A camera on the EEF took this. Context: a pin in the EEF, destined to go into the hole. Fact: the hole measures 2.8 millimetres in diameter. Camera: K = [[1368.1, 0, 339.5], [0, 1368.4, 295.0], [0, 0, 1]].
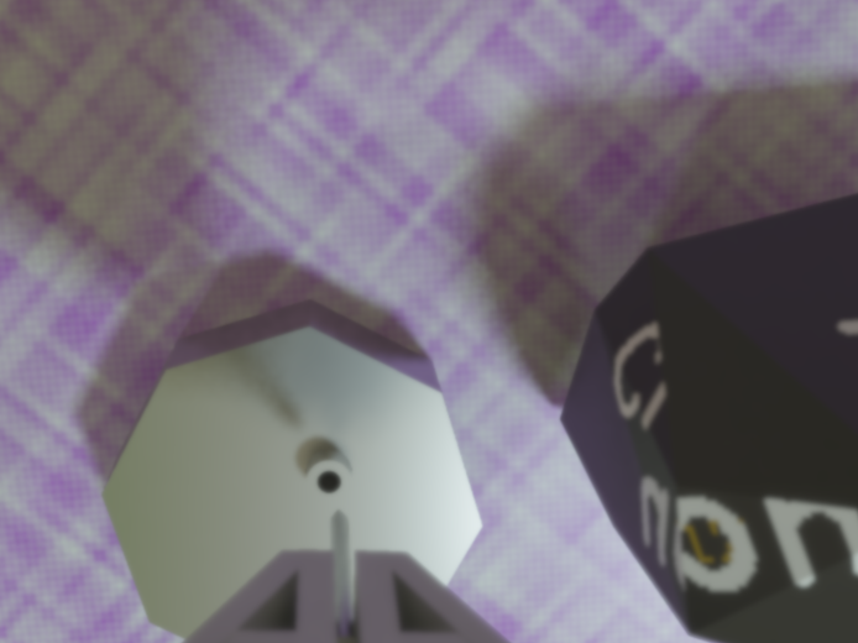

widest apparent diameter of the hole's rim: 24 px
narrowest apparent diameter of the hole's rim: 23 px
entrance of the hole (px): (329, 481)
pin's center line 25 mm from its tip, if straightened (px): (342, 617)
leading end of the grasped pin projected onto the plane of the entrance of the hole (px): (337, 482)
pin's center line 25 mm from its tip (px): (342, 617)

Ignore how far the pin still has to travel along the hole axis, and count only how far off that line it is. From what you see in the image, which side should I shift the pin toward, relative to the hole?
The left

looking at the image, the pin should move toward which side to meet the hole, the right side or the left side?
the left side

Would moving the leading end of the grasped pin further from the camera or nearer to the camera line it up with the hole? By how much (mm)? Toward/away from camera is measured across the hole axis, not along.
nearer, 0.1 mm
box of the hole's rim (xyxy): [317, 470, 341, 493]

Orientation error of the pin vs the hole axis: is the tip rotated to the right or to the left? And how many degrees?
0°
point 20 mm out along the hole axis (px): (330, 555)
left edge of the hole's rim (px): (317, 482)
